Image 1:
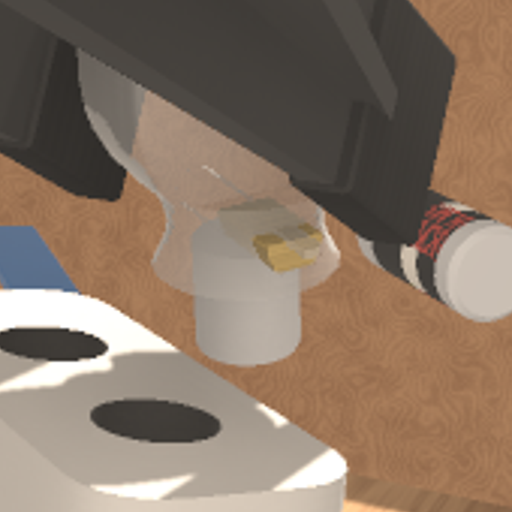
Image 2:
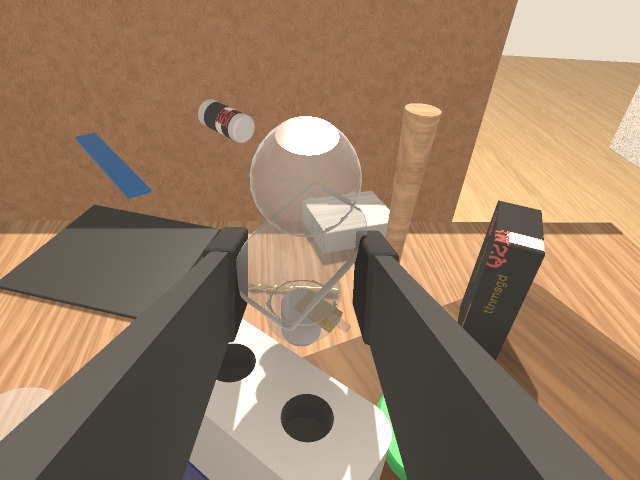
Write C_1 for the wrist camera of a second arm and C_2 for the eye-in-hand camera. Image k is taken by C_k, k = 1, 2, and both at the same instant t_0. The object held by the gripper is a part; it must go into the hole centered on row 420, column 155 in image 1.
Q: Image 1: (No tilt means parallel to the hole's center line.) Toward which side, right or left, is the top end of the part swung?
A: left
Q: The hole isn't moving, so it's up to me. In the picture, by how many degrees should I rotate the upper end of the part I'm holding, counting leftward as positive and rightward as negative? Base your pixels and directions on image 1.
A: -7°
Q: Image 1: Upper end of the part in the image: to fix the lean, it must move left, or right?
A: right
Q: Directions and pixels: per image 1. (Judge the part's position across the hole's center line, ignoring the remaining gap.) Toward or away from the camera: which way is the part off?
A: Away from the camera
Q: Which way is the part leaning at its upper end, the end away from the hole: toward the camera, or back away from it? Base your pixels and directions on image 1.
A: Toward the camera
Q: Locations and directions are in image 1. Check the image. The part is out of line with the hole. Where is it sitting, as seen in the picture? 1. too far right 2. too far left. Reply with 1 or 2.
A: 1
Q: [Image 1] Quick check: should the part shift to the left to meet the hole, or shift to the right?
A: It should shift to the left.
